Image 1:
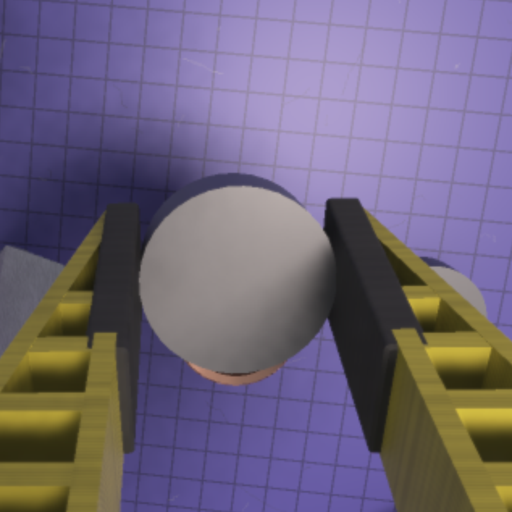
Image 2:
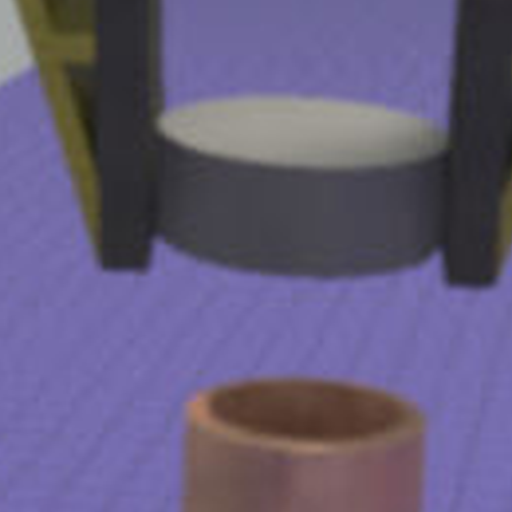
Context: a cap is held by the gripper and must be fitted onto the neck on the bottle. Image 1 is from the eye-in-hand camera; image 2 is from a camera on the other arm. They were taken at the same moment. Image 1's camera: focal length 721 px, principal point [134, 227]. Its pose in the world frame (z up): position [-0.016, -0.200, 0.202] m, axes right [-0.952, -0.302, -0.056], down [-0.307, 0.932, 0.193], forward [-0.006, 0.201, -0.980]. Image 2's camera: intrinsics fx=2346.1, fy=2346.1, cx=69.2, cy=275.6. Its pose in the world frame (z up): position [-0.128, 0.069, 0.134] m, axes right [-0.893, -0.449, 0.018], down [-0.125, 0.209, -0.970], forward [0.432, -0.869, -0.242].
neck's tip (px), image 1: [235, 327]
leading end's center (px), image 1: [230, 260]
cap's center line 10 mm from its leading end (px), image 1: [236, 278]
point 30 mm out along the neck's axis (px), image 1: [250, 387]
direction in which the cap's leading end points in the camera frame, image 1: [0.03, -0.25, 0.97]
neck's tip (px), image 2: [305, 409]
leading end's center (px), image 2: [296, 236]
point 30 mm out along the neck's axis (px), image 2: [318, 133]
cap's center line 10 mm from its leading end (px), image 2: [302, 150]
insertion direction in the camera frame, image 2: [-0.02, 0.97, 0.24]
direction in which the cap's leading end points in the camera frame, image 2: [-0.04, 0.95, 0.30]
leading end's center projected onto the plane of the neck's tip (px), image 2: [291, 362]
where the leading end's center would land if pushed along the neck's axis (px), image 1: [224, 243]
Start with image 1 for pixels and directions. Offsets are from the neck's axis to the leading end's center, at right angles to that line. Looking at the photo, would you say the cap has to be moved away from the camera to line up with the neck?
Yes
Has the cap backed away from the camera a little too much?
No
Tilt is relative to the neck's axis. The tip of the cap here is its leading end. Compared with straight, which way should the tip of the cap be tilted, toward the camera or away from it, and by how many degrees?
Away from the camera, 3°
